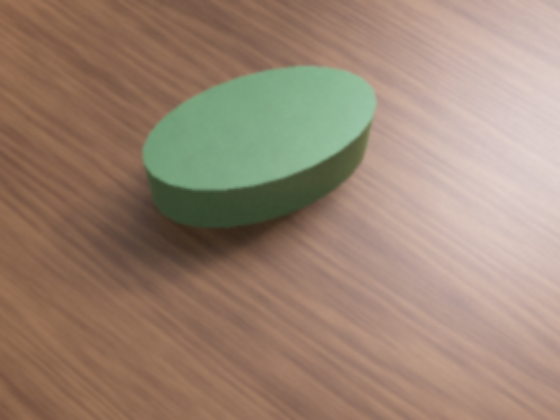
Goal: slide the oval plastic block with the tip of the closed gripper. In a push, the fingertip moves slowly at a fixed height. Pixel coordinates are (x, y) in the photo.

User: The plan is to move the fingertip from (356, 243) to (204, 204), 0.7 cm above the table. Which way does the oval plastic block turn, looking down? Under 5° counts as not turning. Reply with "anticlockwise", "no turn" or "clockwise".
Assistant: clockwise
